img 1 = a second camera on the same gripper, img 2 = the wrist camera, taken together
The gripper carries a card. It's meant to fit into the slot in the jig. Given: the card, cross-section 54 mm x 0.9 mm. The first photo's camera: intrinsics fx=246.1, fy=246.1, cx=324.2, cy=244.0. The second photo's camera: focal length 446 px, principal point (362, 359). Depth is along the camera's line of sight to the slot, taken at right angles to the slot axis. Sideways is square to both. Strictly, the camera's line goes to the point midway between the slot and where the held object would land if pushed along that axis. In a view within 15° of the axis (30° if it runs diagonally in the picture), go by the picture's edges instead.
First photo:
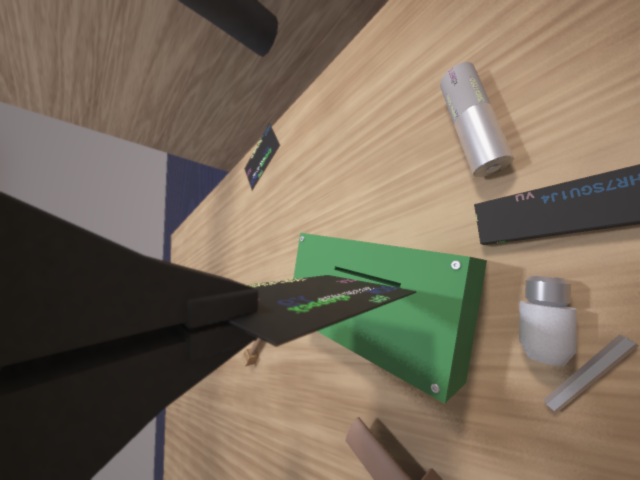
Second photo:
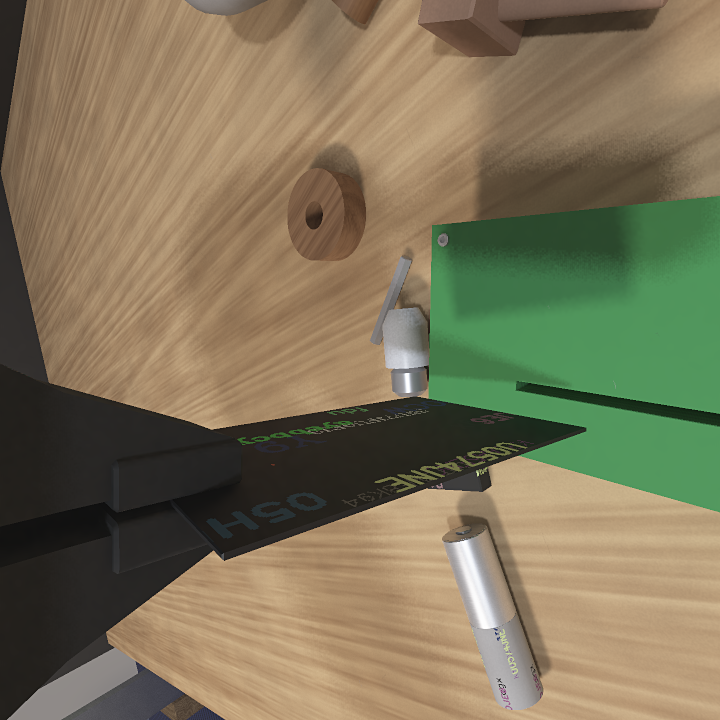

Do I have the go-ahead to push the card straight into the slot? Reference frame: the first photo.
Not yet. Swing the card's back end 5° toward the top of the picture and 6° away from the viewer, pivoting on its tip. Turn it 4° clockwise, as seen from its back end. Shift the card 4 mm toward the top of the picture and 23 mm away from the viewer. Then slide it straight in.
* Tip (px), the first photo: (366, 282)
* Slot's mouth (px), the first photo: (363, 275)
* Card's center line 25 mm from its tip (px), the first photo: (340, 287)
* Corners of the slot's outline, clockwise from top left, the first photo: (334, 266), (400, 283), (400, 288), (334, 270)
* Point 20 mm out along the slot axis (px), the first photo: (344, 275)
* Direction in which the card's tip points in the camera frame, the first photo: [0.63, 0.02, 0.78]
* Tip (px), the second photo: (486, 410)
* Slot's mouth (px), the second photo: (610, 401)
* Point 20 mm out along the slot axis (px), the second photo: (586, 417)
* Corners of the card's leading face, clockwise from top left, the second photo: (419, 396), (580, 426), (580, 430), (419, 399)
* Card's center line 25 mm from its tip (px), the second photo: (424, 424)
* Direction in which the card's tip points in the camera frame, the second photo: [0.77, -0.06, 0.63]
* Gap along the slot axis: 28 mm
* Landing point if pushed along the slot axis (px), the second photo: (530, 391)
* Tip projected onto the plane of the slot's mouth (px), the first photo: (393, 282)
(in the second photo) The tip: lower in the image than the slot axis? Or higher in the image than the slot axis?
Higher
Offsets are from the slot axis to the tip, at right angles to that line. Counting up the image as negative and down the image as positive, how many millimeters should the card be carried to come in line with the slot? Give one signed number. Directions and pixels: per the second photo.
+13 mm
